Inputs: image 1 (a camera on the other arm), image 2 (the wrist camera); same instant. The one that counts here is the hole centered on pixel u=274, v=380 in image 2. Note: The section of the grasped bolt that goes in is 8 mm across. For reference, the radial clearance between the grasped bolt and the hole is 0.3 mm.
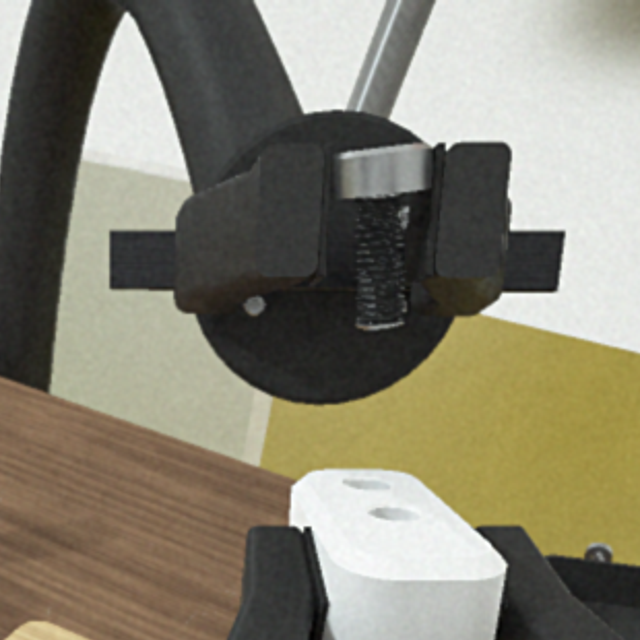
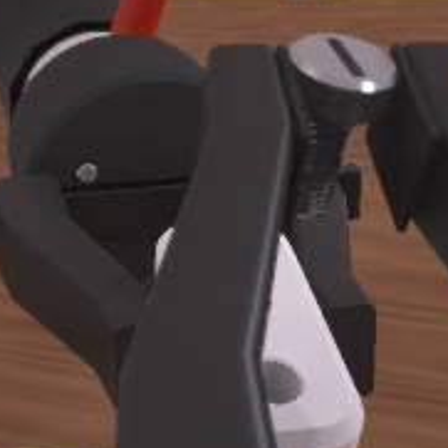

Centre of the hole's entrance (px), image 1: [368, 483]
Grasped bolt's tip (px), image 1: [379, 324]
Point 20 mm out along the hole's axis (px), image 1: [379, 374]
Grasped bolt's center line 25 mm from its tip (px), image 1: [379, 155]
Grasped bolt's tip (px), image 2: [302, 204]
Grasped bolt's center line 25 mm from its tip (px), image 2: [343, 63]
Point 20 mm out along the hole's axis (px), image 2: [291, 293]
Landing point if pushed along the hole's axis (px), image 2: [277, 335]
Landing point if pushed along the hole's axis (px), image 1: [362, 497]

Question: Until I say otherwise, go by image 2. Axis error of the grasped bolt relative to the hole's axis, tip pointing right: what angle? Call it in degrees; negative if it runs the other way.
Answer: -5

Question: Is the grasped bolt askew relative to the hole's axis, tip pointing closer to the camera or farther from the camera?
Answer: Closer

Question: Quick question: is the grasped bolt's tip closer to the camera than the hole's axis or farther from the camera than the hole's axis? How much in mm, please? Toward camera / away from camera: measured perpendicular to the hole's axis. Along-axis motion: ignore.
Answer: Farther, 9.6 mm

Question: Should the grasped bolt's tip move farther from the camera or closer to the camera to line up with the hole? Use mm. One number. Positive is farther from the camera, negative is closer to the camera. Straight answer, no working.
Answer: -9.6

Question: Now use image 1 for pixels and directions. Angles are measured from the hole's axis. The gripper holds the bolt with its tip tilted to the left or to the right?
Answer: The tip is tilted to the right.
